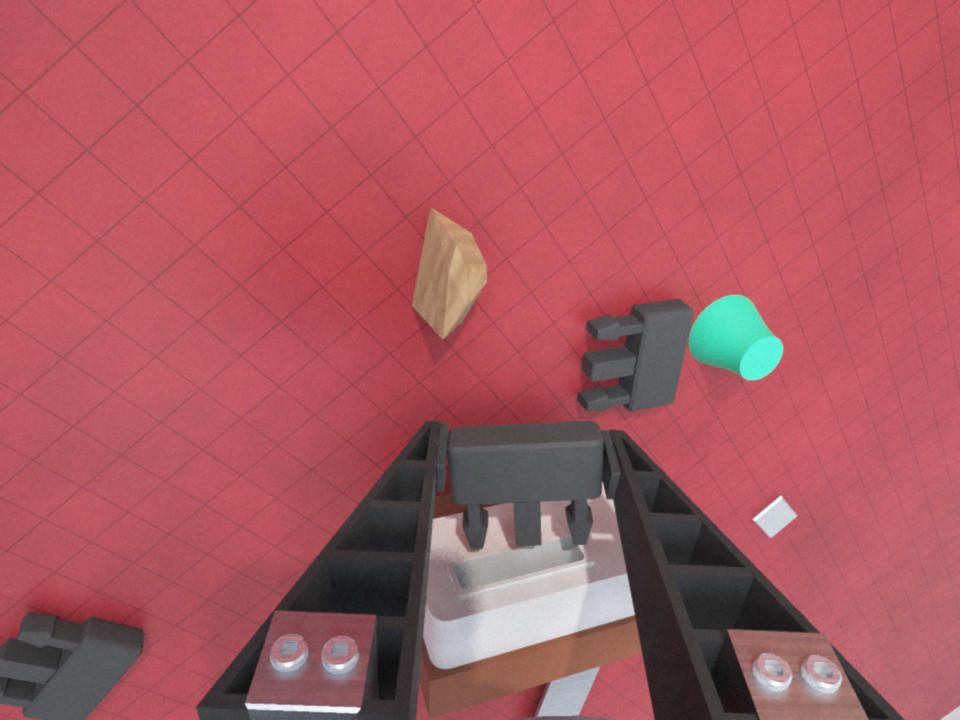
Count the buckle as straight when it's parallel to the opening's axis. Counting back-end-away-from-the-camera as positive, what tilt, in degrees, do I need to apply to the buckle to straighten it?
-2 degrees
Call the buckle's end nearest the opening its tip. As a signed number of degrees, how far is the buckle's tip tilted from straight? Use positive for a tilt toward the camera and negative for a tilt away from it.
+2°
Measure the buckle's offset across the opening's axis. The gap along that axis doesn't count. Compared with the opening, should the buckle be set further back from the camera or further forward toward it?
Further forward
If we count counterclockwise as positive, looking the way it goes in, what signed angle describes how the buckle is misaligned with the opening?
-19°
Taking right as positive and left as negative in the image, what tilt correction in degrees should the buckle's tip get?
-6°
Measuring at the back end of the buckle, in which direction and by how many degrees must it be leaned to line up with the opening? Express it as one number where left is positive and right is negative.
-6°
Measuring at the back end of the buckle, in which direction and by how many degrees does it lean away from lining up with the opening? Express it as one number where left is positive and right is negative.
+6°
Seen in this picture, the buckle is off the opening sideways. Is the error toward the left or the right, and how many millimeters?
Toward the right, 1.5 mm
